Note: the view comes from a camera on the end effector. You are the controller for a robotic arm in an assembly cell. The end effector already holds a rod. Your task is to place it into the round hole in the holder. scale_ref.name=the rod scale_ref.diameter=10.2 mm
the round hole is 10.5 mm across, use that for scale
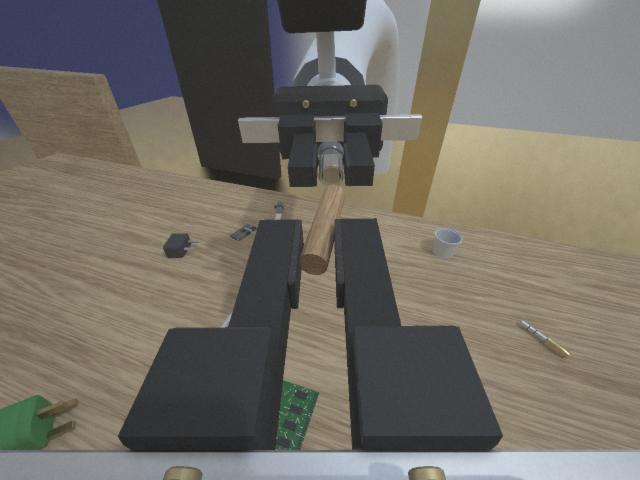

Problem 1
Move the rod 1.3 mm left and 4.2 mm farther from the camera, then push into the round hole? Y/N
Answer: No. Tilt the rod's tail end 11° right, pivoting on its tip. Then make that move, and slide it straight in.
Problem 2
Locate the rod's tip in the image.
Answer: (334, 194)
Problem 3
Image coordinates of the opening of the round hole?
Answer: (331, 176)
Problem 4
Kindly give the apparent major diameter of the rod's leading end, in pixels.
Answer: 22 px
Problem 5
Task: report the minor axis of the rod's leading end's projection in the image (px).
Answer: 19 px
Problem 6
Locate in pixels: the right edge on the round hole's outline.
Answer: (340, 176)
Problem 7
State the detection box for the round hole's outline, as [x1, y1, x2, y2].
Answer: [321, 167, 340, 185]
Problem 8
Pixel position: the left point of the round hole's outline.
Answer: (321, 177)
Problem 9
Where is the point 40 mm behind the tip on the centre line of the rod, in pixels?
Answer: (316, 253)
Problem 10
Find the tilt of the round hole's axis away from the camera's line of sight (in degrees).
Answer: 28°
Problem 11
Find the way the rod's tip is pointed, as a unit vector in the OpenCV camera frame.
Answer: [0.19, -0.66, 0.73]
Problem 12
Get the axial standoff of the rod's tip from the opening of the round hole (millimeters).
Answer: 25.3 mm
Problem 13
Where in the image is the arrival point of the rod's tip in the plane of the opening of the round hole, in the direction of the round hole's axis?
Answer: (333, 169)
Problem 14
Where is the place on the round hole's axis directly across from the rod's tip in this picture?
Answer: (331, 202)
